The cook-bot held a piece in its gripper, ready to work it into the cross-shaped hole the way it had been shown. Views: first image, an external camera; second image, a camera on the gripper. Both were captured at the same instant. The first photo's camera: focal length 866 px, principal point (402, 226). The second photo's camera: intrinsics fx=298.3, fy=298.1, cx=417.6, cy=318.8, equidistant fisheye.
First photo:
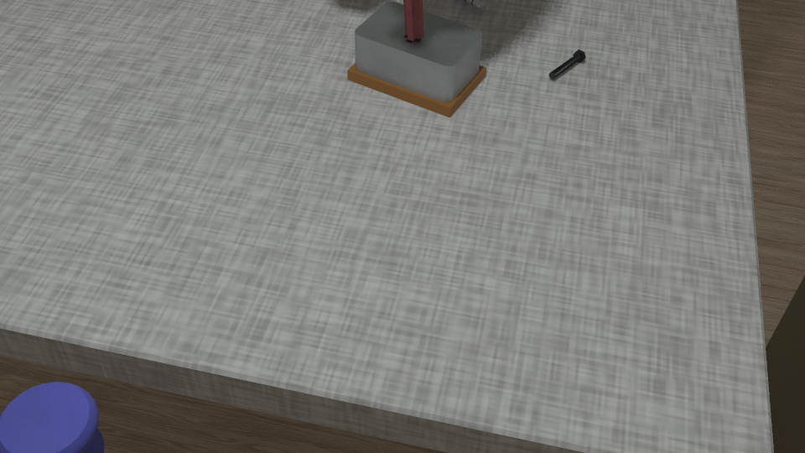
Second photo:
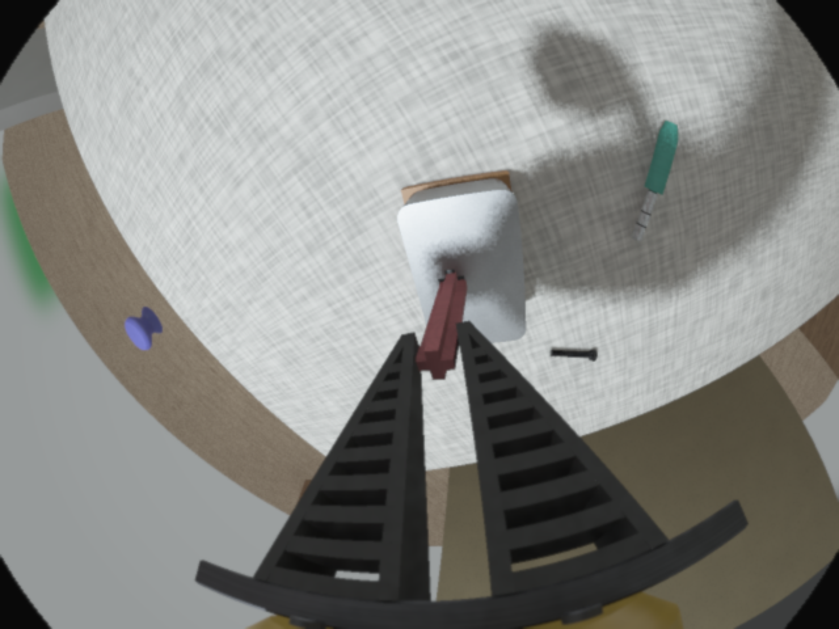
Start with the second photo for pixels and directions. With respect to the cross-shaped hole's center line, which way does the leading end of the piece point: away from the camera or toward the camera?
Away

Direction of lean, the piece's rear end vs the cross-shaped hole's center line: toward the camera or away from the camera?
Toward

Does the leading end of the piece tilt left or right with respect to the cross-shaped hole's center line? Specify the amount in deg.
4.4 degrees right

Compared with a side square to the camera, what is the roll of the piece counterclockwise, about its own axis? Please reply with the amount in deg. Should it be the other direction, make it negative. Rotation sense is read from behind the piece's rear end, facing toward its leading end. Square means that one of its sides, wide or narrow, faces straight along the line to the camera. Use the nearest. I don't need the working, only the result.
+21.8

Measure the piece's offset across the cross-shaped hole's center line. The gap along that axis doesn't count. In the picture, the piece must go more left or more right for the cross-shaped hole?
More left
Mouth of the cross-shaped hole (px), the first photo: (412, 38)
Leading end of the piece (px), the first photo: (414, 35)
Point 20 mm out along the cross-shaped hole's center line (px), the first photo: (413, 10)
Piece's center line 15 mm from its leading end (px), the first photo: (413, 15)
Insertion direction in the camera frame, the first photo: [-0.03, 0.70, 0.72]
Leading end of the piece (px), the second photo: (453, 285)
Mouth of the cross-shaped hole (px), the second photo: (451, 281)
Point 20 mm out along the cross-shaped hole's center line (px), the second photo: (450, 306)
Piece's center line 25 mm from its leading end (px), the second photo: (446, 316)
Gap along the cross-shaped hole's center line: 2 mm
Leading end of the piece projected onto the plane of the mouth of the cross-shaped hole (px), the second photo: (453, 283)
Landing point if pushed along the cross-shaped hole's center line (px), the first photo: (414, 37)
